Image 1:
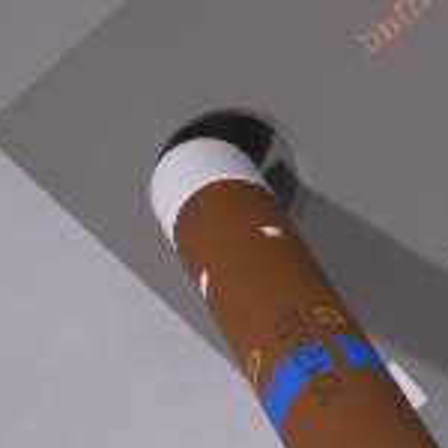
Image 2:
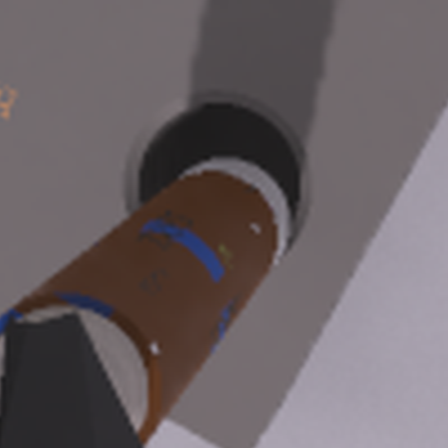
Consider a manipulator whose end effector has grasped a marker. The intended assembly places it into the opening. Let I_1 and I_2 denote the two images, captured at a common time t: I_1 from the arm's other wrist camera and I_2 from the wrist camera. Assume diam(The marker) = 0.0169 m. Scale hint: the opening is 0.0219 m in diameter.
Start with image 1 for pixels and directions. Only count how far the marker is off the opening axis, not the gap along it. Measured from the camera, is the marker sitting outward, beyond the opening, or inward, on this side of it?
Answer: Inward
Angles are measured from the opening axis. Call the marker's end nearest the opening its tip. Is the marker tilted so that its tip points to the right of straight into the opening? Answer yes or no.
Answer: yes
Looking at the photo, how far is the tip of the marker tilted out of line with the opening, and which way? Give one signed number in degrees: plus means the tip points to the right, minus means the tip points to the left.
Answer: 2°
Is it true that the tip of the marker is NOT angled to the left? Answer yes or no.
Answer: yes
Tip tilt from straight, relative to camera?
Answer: 2° away from the camera.
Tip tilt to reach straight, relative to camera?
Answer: 2° toward the camera.
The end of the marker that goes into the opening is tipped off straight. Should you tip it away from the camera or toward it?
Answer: toward
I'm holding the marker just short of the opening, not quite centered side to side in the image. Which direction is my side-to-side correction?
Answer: Rightward.
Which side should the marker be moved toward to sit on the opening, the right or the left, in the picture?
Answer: right
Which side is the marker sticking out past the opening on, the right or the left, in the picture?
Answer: left
